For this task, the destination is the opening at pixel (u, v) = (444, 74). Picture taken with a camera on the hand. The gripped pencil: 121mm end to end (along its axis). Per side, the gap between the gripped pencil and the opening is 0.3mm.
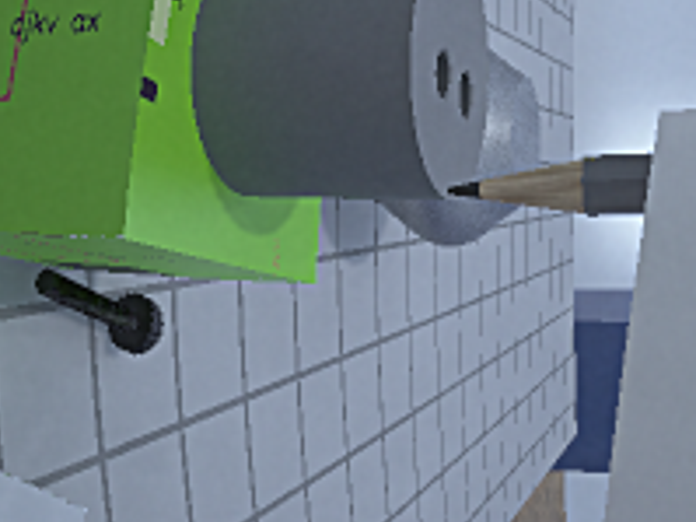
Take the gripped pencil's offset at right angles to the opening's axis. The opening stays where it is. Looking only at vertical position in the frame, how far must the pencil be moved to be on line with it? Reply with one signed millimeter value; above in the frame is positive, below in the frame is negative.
+21.2 mm
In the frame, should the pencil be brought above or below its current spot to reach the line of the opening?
Above
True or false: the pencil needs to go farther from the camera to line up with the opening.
True
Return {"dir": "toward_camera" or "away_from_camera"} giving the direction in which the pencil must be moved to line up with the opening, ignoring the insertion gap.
{"dir": "away_from_camera"}
